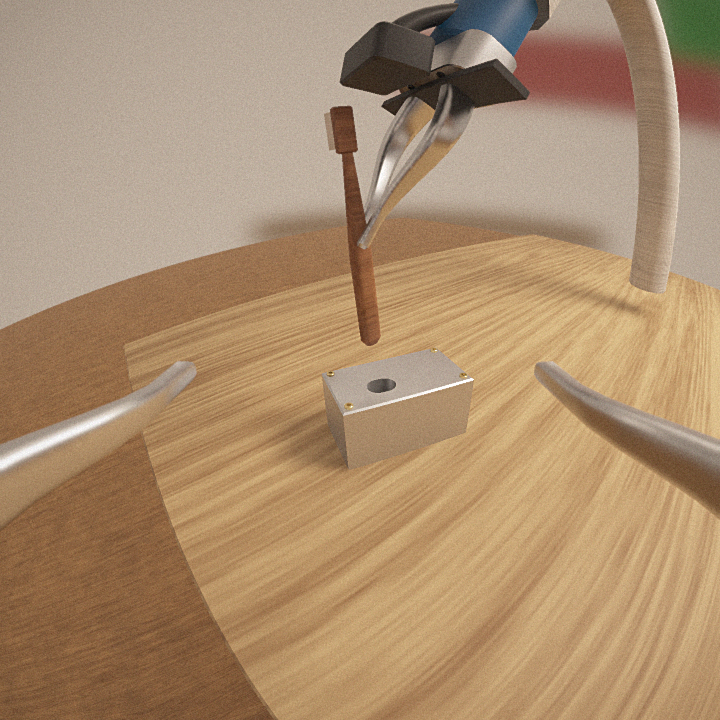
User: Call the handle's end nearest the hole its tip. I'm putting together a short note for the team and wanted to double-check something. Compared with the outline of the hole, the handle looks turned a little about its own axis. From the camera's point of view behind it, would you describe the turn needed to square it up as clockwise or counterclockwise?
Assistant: Clockwise
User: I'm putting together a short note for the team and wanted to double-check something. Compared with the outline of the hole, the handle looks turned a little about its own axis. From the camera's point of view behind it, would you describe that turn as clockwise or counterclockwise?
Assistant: Counterclockwise
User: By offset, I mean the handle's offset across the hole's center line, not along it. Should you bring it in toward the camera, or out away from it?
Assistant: In toward the camera
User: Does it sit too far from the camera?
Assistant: Yes.
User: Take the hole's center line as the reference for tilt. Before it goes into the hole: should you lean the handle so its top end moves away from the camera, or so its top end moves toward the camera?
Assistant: away
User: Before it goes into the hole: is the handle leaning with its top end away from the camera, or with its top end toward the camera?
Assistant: toward
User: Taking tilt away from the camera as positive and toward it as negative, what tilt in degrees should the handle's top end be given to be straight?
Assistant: +4°
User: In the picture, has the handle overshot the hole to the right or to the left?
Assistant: It has overshot to the left.
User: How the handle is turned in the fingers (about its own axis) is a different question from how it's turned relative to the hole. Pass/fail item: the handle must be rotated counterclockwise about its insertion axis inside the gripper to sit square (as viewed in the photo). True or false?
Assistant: False
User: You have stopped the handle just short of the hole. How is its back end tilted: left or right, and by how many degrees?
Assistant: Left, 4°
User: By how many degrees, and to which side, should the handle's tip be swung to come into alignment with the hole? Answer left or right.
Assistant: 4 degrees, left
